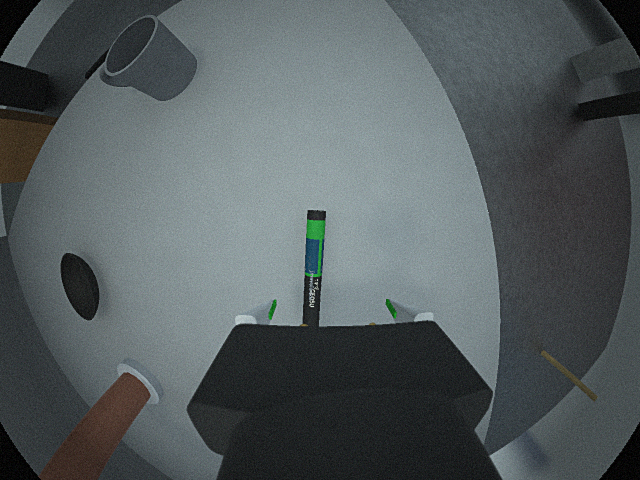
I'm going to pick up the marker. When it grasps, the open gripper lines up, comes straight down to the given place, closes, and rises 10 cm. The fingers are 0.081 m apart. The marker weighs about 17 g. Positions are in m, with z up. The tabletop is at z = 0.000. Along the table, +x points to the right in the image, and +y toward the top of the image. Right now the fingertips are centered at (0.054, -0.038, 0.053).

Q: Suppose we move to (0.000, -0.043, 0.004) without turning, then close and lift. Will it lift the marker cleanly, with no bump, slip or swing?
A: No

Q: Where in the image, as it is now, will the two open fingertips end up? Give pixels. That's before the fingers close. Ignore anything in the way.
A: (231, 281) and (314, 283)
